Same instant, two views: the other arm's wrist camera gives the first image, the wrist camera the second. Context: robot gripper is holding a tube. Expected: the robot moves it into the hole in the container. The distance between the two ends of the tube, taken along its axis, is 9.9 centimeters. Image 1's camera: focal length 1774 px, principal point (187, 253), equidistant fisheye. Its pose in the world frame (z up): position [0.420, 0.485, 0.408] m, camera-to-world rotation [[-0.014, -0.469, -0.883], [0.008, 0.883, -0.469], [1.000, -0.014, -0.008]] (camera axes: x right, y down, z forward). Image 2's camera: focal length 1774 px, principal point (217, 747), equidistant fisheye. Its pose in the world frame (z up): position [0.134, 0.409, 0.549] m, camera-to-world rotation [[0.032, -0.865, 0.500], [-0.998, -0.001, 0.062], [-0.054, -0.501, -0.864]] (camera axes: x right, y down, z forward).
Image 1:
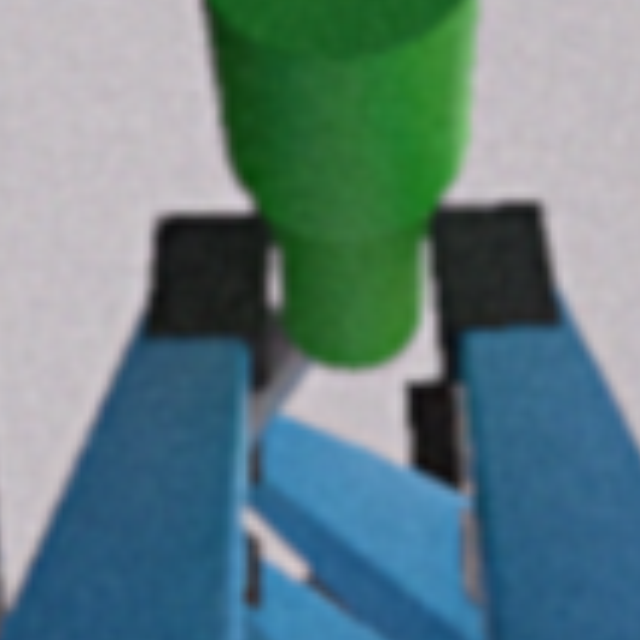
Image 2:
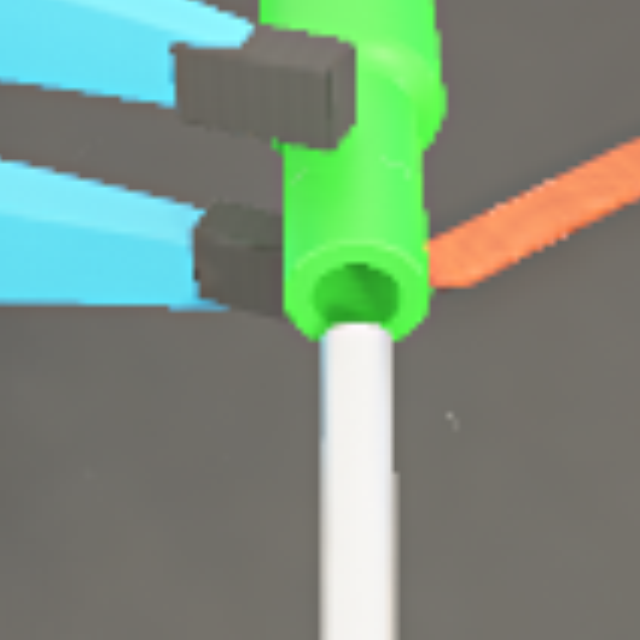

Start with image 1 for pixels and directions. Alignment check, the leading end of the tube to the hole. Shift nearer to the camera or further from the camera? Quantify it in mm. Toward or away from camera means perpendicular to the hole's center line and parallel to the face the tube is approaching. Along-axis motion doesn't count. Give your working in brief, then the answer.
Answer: Image 1: tip at (307, 316), hole at (352, 308)
Image 2: tip at (357, 340), hole at (356, 297)
Let g be the gap along the axis, d the offset away from image 1's camera, and s the offset to the right in image 1
s ≈ -4.6 mm
In image 1 it looks 0.6 mm out along the axis: 0.44 g - 0.9 d - 0.03 s = 0.6
In image 2 it looks 4.3 mm out along the axis: 0.65 g + 0.03 d - 0.76 s = 4.3
Solving: g = 1.2 mm, d = 0.1 mm
So: 0.1 mm nearer
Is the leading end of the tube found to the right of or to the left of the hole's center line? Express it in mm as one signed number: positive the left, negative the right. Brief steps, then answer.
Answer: Tip at (307, 316), hole at (352, 308)
Gap along the axis ≈ 1.3 mm
Pushed straight in, it lands at (307, 310)
Its miss has a component of 45.0 px to the left
Scale that way ≈ 9.82 px/mm
Offset = 45.0 / 9.82 = 4.6 mm
So: 4.6
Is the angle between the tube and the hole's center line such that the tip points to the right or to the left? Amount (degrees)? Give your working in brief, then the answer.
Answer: Tip at (307, 316)
20 mm back along its center line: (253, 394)
If it were straight, that would be at (314, 393)
The difference has a component of 60.3 px to the left
At about 8.89 px/mm, that's 60.3 / 8.89 = 6.8 mm
Its tail end leans asin(6.8 / 20) = 20° that way, so its tip points to the right
So: 20° right
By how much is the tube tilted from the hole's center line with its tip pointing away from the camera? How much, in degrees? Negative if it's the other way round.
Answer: 0
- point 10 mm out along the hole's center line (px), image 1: (353, 349)
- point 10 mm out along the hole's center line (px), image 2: (358, 365)
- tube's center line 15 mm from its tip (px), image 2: (357, 474)
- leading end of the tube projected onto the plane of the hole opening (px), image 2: (357, 331)
